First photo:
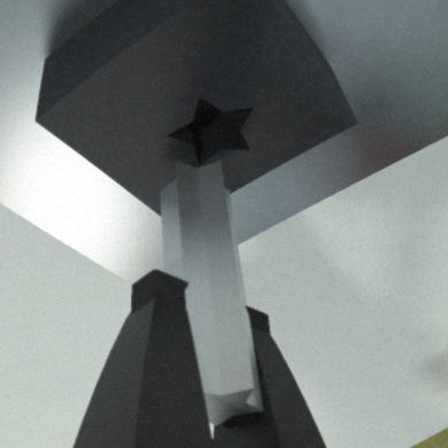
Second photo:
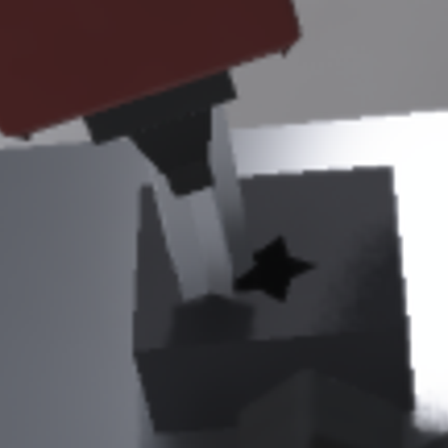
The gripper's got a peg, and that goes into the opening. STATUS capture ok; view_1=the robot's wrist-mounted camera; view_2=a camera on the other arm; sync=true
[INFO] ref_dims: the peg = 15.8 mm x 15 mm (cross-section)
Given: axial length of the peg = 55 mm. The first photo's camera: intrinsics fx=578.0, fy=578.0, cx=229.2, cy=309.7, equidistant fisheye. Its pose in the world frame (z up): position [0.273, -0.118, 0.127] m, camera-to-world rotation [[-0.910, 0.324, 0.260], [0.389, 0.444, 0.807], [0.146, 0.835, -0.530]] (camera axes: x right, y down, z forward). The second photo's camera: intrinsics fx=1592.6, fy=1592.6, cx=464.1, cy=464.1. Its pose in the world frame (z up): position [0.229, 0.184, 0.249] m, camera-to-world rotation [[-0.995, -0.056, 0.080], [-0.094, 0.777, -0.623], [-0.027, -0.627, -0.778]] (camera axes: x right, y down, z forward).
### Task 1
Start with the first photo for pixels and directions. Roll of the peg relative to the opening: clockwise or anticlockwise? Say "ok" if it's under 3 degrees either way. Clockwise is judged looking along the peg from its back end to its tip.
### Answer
anticlockwise
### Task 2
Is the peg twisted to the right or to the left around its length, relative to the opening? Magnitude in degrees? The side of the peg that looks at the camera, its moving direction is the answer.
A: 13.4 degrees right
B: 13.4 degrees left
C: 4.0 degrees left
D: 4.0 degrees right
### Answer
B
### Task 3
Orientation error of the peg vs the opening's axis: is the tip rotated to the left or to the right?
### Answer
right
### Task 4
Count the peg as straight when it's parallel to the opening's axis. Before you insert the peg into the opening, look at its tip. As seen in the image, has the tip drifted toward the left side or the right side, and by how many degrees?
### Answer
The right side, 2.0 degrees
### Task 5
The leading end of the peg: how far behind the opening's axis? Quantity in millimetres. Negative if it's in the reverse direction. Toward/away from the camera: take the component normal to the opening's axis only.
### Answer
9.8
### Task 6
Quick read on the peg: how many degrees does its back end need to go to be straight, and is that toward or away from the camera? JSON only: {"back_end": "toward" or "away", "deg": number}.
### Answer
{"back_end": "away", "deg": 1.9}
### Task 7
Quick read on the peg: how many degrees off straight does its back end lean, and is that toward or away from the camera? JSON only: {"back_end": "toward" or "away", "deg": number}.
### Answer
{"back_end": "toward", "deg": 1.9}
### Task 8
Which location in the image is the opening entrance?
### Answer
[214, 131]
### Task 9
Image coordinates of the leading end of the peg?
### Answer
[195, 183]
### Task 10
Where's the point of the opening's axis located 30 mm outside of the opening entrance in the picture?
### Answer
[235, 235]
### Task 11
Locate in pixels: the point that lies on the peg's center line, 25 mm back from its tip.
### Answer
[204, 270]
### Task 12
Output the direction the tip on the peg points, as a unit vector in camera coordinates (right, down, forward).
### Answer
[-0.11, -0.82, 0.56]
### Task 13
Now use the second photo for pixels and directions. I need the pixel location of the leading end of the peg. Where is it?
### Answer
[212, 276]
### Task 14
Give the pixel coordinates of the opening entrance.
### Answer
[266, 269]
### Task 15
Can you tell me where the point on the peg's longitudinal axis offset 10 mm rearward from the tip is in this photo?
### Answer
[204, 236]
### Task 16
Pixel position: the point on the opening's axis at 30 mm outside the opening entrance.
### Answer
[246, 151]
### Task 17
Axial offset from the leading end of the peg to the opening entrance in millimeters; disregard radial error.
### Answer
5.0 mm
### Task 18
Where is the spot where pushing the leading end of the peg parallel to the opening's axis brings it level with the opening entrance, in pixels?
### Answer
[216, 294]
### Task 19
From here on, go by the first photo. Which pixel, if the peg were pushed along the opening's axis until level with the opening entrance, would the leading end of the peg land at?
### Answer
[193, 168]
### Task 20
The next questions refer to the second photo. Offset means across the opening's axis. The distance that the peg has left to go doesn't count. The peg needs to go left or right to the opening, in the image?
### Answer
Right
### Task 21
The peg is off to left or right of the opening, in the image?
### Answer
Left
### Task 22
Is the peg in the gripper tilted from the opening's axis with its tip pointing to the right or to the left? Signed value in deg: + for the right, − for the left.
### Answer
0.5
